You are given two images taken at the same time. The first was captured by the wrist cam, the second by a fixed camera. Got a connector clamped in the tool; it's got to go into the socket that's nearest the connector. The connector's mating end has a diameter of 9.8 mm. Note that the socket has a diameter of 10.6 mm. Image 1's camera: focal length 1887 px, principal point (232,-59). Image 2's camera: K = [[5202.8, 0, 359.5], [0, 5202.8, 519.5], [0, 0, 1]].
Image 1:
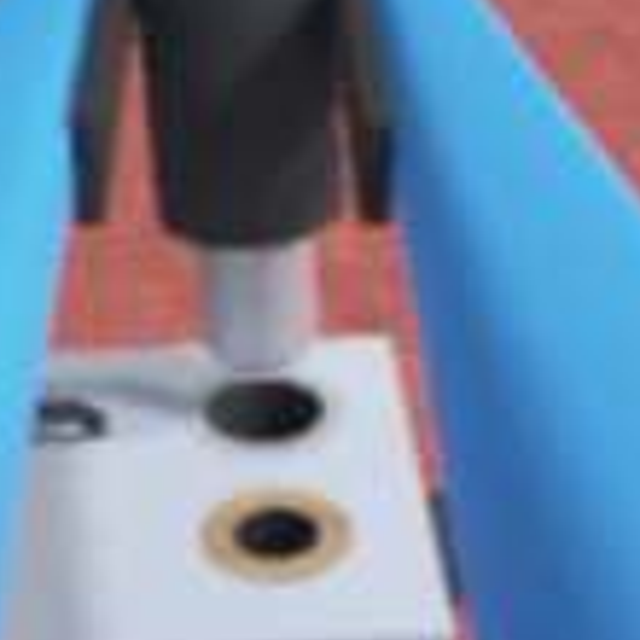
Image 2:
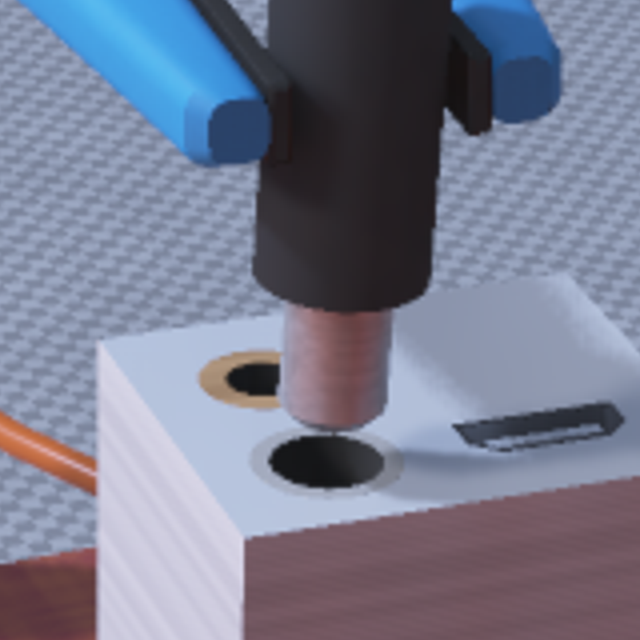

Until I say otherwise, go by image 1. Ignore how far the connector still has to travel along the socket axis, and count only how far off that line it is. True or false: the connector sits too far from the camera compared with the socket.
True

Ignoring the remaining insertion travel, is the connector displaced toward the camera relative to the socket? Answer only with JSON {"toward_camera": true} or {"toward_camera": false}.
{"toward_camera": false}

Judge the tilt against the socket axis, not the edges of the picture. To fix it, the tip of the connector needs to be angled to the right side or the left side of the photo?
It needs to be angled to the left side.

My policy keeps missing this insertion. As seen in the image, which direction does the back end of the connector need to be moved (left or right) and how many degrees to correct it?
Right, 3 degrees

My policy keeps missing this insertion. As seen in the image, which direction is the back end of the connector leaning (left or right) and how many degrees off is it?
Left, 3 degrees
